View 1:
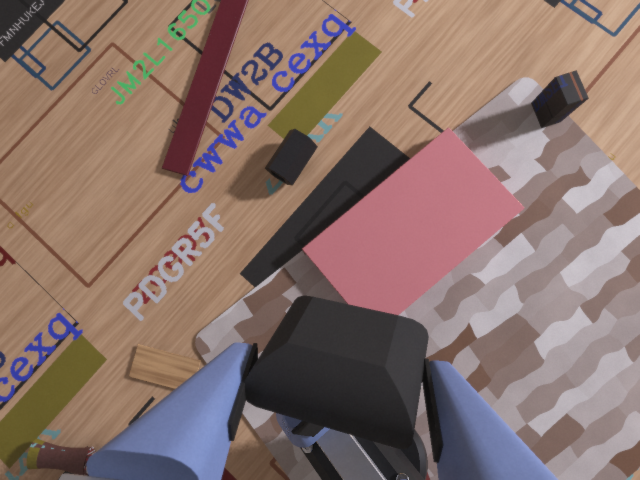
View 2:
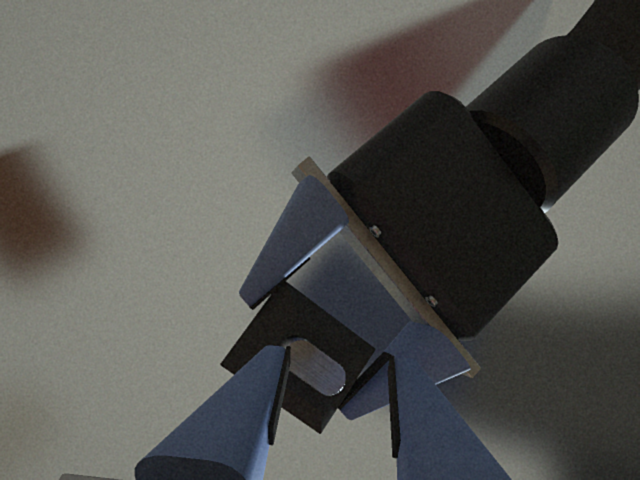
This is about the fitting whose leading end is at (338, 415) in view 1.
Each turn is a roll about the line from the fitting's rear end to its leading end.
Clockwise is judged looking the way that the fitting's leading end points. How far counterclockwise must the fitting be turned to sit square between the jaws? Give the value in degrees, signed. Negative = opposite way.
12
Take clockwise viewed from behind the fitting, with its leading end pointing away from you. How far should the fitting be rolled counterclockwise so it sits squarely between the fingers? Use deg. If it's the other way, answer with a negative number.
12
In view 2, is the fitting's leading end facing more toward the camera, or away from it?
toward
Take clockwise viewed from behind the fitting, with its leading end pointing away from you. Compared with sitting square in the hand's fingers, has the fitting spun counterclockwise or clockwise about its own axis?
clockwise
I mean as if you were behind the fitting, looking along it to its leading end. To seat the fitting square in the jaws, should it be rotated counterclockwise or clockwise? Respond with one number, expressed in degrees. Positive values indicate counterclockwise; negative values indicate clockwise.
12
